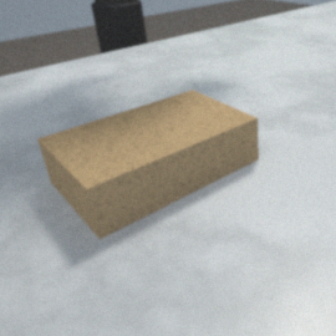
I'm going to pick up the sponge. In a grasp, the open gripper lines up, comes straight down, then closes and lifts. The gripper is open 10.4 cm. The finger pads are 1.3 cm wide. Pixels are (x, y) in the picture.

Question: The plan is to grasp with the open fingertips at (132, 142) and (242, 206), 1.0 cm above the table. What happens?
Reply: A finger hits the sponge on the way in.
